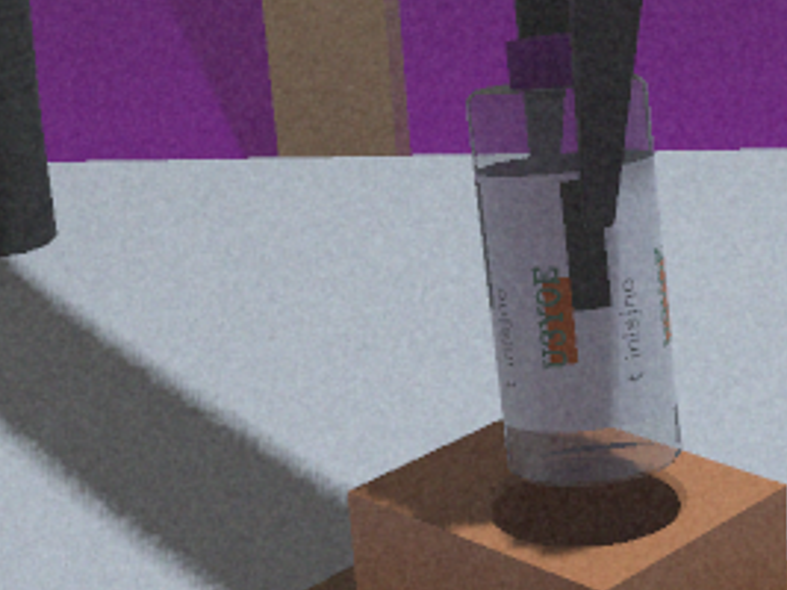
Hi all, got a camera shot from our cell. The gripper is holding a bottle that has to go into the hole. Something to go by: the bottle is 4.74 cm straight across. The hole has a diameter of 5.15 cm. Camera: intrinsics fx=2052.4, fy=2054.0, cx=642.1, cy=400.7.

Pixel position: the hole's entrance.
(586, 500)
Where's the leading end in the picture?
(596, 464)
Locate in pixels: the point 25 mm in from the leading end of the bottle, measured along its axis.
(586, 374)
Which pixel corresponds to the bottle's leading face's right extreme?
(675, 455)
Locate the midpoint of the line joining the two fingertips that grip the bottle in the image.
(570, 196)
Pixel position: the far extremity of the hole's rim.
(584, 460)
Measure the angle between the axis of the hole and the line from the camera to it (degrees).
64
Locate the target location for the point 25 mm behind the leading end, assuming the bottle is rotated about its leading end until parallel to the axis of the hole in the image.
(592, 379)
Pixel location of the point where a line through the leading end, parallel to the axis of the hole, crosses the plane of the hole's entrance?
(597, 497)
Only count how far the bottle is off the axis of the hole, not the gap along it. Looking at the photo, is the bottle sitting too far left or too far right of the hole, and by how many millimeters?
Too far right, 3 mm
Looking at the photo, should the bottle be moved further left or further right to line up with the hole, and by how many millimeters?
Further left, 3 mm
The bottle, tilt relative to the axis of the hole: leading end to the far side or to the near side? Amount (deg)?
10° to the near side
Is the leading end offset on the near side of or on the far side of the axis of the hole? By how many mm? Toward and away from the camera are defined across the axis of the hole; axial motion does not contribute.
1 mm to the far side
